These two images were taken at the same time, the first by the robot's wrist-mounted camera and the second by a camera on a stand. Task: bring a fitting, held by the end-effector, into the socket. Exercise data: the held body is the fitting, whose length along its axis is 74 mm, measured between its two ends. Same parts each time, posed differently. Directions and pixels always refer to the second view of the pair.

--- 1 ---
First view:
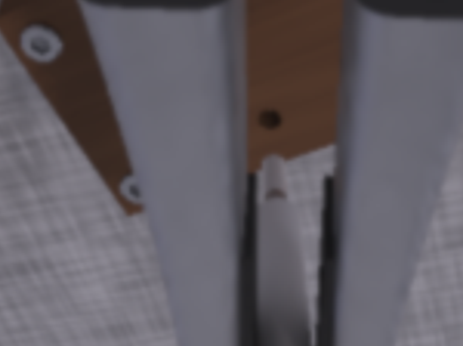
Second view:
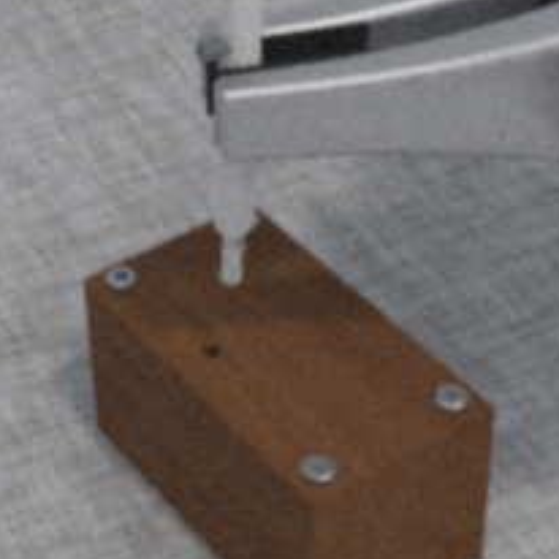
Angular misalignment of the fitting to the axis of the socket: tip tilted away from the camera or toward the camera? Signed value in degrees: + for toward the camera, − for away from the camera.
-3

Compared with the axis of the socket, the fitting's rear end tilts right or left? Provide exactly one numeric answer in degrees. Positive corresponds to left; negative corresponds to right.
-3

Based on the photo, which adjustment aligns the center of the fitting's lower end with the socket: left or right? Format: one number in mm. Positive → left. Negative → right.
4.1

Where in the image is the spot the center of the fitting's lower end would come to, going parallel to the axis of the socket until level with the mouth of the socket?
[233, 351]

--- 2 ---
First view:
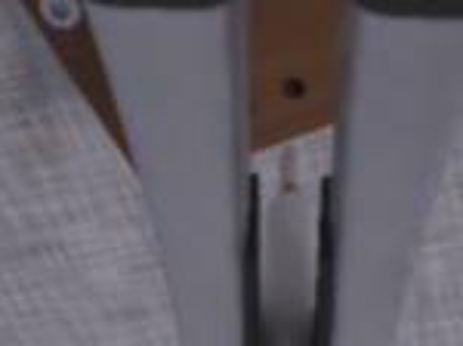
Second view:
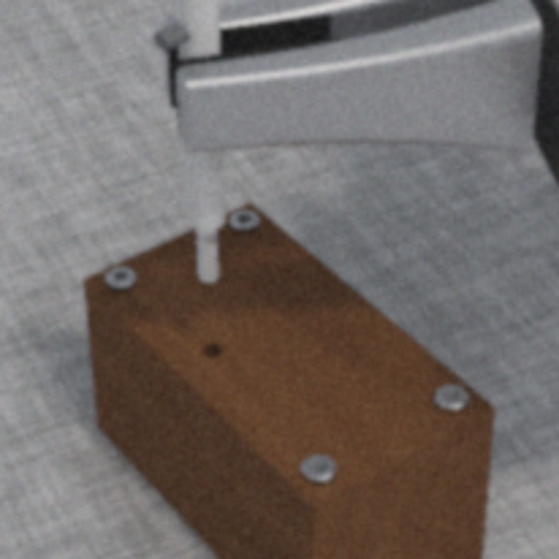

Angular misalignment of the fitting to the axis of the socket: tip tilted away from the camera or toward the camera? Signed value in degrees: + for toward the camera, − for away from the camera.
0

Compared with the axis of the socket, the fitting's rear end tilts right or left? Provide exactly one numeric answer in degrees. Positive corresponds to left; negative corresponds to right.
0

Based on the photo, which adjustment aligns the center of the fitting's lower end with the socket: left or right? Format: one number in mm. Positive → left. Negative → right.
0.0

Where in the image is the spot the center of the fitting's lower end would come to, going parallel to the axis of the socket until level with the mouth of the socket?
[211, 350]

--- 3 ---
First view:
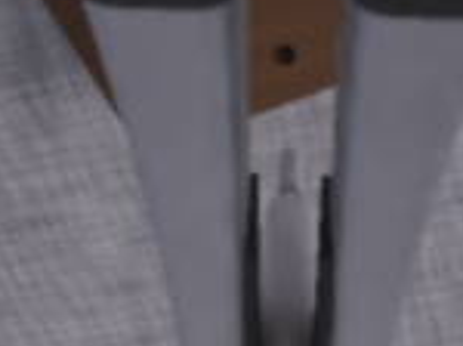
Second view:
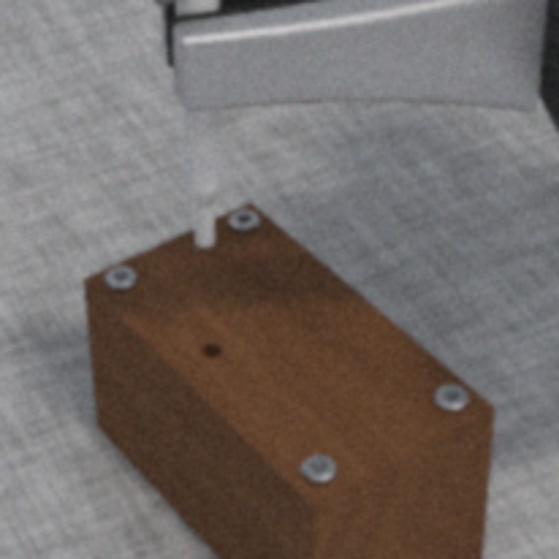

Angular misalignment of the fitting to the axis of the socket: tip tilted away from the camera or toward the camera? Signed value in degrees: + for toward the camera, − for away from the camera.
0

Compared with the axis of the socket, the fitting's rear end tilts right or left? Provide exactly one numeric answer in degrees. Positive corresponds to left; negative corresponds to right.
-1

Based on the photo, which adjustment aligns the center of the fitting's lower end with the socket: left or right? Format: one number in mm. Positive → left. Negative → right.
-0.3

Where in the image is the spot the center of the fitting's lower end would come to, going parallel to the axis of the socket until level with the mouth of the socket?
[210, 355]

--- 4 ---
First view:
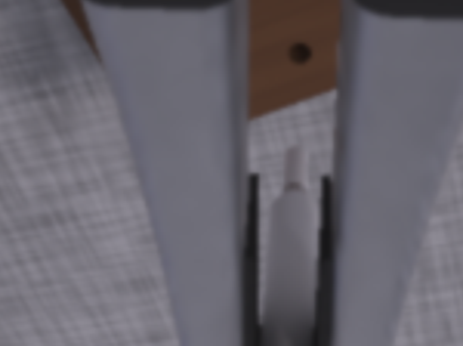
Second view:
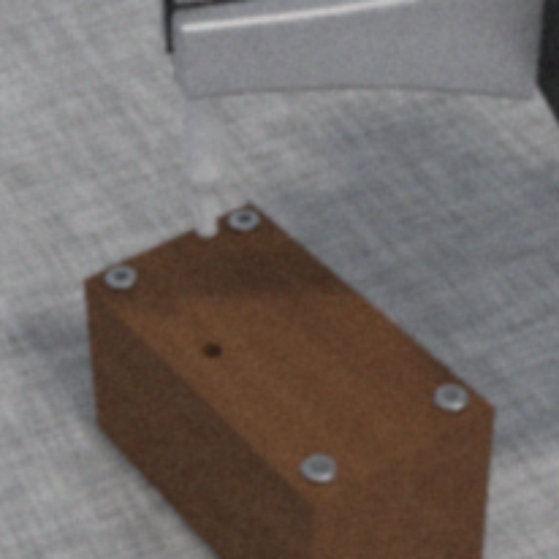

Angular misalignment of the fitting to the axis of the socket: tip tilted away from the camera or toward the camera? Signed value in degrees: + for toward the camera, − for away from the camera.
1

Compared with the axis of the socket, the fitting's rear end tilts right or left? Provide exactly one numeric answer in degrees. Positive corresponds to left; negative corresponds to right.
0

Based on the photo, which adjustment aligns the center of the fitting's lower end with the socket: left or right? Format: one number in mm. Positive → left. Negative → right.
0.0

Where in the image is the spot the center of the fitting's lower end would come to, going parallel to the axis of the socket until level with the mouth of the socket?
[211, 349]

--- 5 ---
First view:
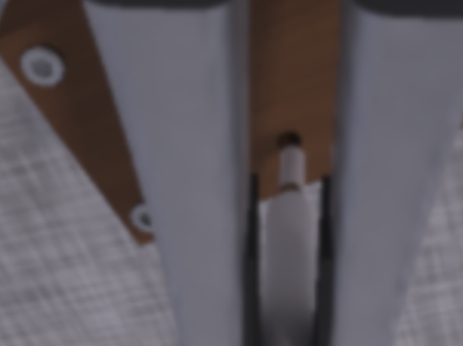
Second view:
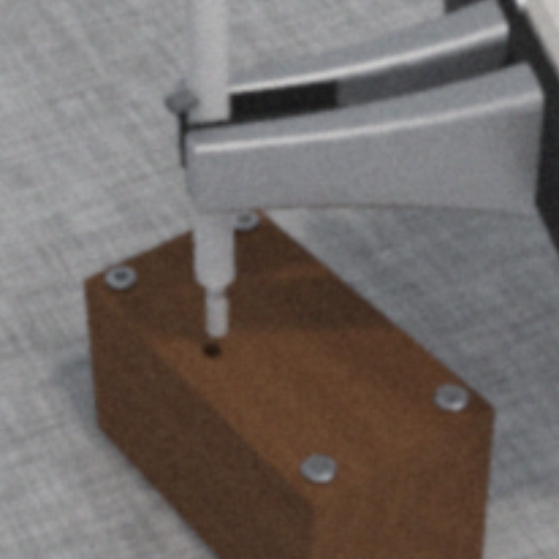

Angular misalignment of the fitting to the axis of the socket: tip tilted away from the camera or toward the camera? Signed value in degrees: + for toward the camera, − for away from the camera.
0

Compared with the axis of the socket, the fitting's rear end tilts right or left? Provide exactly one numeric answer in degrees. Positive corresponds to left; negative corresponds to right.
0

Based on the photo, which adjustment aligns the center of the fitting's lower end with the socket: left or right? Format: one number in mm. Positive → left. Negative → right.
1.2

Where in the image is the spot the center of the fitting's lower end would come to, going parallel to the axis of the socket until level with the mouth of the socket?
[218, 351]
